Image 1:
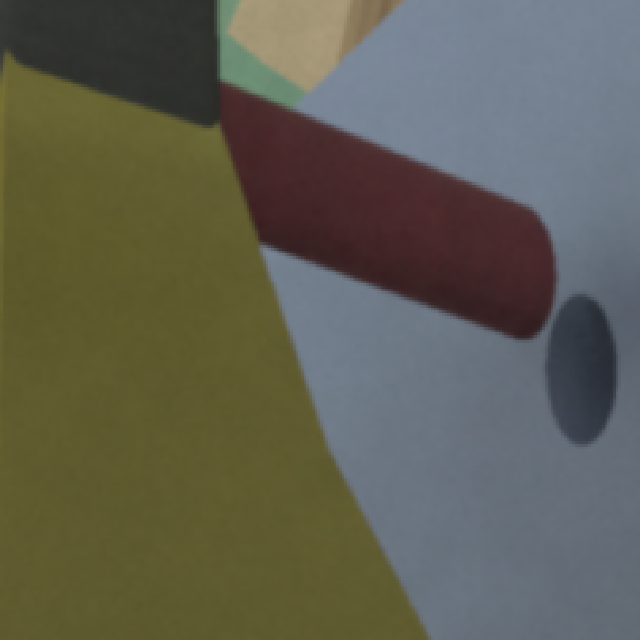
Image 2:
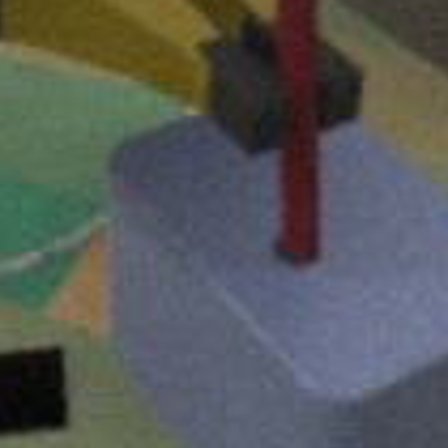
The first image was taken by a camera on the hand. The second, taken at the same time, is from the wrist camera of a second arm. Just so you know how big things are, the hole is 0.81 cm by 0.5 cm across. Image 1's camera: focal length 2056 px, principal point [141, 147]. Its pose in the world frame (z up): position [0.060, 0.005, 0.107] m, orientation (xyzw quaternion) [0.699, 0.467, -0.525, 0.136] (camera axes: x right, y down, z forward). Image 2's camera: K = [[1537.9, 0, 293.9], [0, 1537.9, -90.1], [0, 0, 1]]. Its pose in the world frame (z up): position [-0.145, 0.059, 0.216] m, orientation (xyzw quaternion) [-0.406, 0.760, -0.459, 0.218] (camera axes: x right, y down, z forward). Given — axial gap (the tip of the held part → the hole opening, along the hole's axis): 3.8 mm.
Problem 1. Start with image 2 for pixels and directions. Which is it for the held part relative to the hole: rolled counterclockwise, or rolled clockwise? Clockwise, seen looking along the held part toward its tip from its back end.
counterclockwise
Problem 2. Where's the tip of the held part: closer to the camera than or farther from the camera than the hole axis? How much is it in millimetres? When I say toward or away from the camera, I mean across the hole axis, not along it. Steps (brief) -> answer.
Image 2: tip at [301, 249], hole at [290, 251]
Image 1: tip at [520, 271], hole at [580, 368]
Let g be the gap along the axis, d the offset away from image 2's camera, and s the offset to the right in image 2
s ≈ 1.7 mm
In image 2 it looks 0.5 mm out along the axis: 0.75 g + 0.66 d = 0.5
In image 1 it looks -3.5 mm across the axis (down is positive): 1.0 d + 0.04 s = -3.5
Solving: g = 3.8 mm, d = -3.6 mm
So: 3.6 mm closer
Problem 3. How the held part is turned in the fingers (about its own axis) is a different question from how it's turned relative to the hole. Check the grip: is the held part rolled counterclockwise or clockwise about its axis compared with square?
counterclockwise
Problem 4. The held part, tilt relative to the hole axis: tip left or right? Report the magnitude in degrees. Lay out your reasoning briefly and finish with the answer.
Tip at [301, 249]
30 mm back along its center line: [298, 99]
If it were straight, that would be at [309, 97]
The difference has a component of 11.5 px left
At about 6.63 px/mm, that's 11.5 / 6.63 = 1.7 mm
Its back end leans asin(1.7 / 30) = 3° that way, so its tip points right
So: 3° right
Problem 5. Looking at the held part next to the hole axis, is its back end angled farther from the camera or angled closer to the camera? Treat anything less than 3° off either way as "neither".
neither
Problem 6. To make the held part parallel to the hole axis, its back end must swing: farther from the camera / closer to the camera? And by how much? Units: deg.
1° farther
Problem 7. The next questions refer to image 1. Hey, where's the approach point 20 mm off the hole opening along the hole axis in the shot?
[231, 252]
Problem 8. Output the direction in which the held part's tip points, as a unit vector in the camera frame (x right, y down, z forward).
[0.83, 0.32, 0.46]
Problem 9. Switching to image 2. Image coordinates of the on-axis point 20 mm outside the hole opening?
[295, 154]
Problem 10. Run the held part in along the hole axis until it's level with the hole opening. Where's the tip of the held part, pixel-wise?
[300, 267]
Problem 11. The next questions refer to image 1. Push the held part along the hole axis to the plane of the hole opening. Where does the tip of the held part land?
[580, 292]
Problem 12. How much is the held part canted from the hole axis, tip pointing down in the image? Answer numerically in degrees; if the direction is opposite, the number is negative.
2
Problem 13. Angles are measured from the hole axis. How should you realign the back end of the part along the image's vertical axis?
Tilt it down
